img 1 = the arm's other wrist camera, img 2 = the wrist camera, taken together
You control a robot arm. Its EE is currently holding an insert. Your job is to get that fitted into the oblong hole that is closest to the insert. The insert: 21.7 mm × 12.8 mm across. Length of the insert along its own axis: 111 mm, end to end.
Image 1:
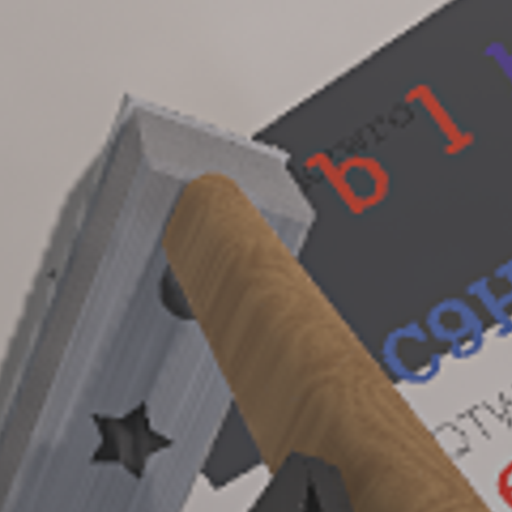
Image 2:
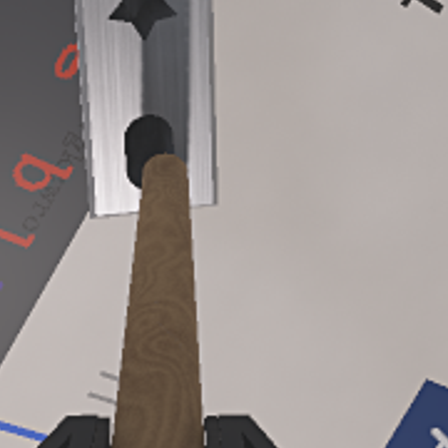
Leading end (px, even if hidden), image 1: (201, 221)
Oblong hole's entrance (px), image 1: (200, 271)
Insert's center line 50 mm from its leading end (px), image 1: (280, 349)
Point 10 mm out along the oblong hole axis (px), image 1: (206, 292)
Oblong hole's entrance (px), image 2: (149, 153)
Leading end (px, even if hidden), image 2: (165, 188)
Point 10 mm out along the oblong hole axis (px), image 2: (153, 168)
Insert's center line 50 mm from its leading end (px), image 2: (162, 309)
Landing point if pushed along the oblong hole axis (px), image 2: (165, 186)
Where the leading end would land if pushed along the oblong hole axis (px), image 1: (201, 219)

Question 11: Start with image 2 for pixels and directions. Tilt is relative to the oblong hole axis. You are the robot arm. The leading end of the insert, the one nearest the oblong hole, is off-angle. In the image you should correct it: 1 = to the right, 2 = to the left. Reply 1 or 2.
2

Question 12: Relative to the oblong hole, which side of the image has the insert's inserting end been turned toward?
Right

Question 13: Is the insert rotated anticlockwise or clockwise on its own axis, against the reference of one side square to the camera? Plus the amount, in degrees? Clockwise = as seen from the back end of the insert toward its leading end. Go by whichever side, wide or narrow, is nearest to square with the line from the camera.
Anticlockwise, 1.8°

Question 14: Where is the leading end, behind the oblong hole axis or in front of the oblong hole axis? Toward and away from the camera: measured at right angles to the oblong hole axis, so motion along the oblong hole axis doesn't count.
Behind
